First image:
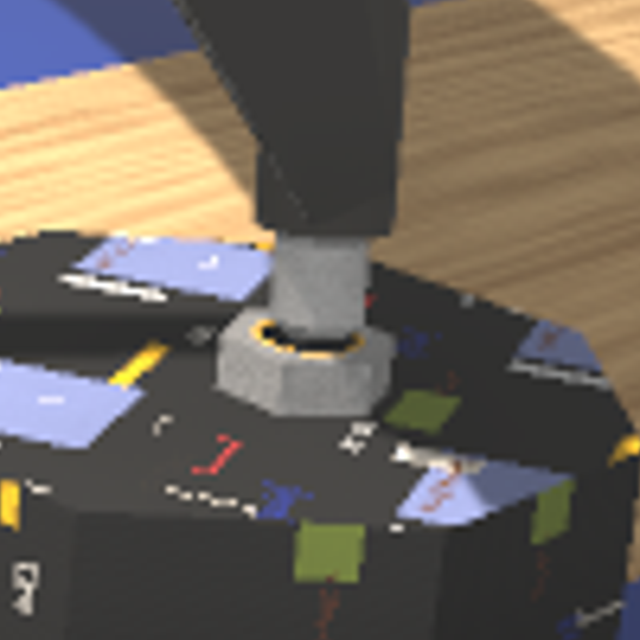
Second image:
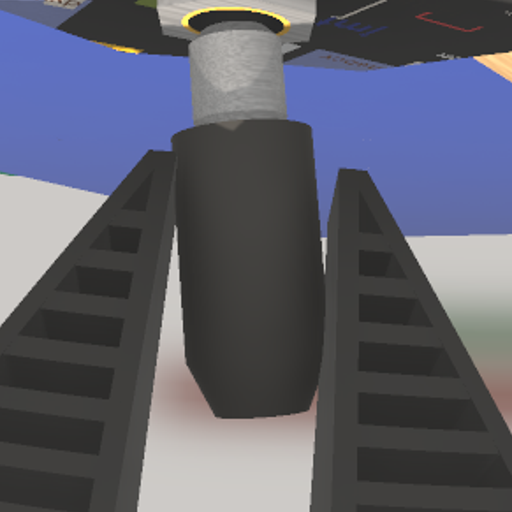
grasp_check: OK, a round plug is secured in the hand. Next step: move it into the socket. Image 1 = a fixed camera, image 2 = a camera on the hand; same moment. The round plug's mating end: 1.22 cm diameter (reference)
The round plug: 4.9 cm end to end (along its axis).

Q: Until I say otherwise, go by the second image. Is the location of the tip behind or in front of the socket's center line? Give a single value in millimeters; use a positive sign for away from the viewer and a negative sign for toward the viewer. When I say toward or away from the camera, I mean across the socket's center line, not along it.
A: 0.8
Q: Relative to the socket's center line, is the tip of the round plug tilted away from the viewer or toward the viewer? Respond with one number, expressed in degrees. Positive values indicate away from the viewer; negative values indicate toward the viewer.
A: 0
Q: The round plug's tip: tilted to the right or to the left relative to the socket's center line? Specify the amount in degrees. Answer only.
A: Left, 7 degrees
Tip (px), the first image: (315, 332)
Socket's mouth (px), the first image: (308, 335)
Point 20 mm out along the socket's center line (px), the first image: (325, 187)
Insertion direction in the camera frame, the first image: [-0.11, 0.94, 0.31]
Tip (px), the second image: (233, 31)
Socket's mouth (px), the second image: (236, 24)
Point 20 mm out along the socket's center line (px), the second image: (229, 175)
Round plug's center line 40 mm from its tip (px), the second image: (256, 338)
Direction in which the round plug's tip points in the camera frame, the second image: [-0.07, -0.98, 0.18]
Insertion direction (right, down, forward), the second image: [0.04, -0.98, 0.18]
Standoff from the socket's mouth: 0.6 mm
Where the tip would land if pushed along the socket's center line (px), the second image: (234, 26)
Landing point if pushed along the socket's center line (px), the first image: (315, 336)
